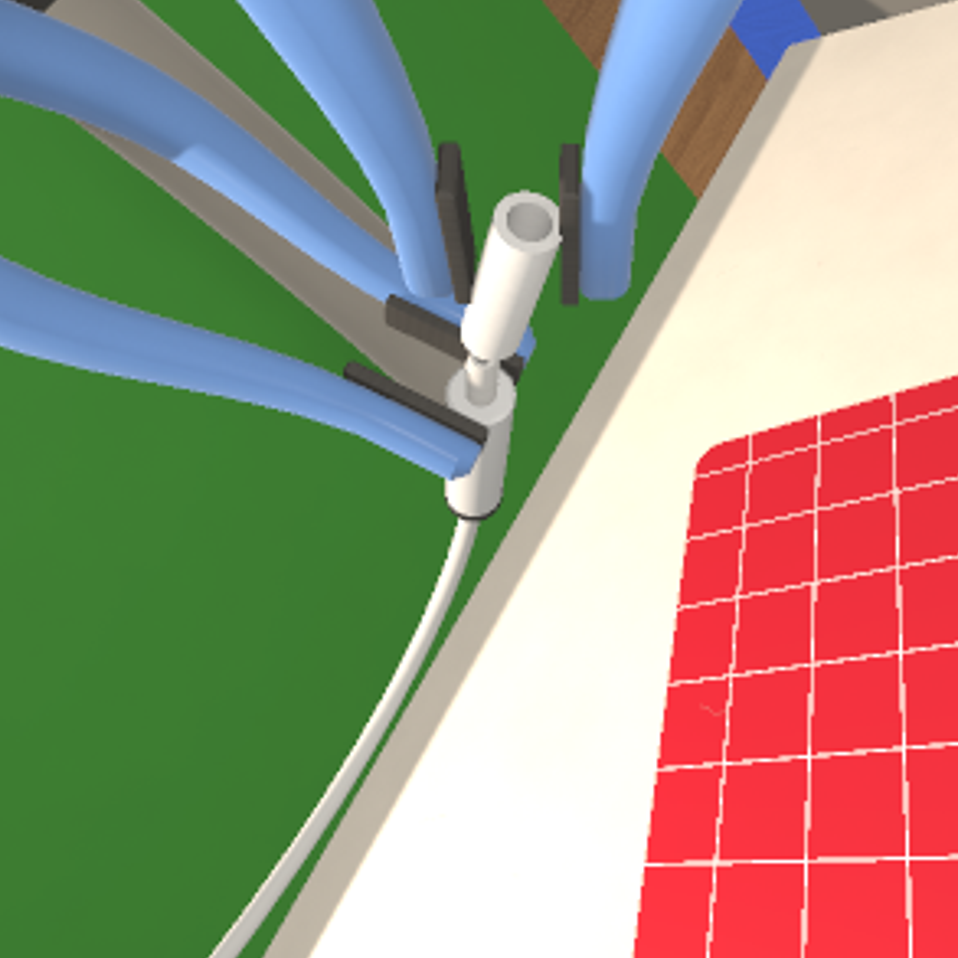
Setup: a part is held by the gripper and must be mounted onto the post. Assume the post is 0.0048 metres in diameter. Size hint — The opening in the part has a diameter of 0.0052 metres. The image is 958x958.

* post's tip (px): [483, 356]
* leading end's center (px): [490, 334]
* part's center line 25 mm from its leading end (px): [526, 231]
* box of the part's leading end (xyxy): [460, 308, 520, 361]
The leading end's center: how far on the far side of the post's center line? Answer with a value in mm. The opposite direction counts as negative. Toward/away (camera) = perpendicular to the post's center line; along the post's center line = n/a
-1.6
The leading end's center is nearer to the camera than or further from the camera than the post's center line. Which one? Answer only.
nearer
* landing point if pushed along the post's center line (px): [488, 367]
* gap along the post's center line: 9.9 mm
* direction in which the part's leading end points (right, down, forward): [-0.20, 0.47, 0.86]
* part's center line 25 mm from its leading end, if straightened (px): [499, 229]
